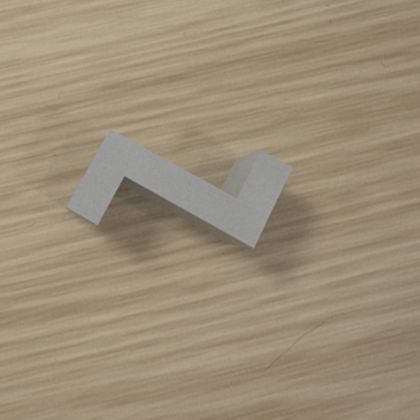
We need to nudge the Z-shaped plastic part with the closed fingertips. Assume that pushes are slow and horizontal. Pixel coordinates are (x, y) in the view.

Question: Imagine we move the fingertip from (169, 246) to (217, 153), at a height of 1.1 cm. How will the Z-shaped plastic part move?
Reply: It slides, and turns counterclockwise by about 40° (seen from above).

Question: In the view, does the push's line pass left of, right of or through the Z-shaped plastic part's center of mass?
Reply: Right of it

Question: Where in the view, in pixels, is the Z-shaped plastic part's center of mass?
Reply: (172, 189)
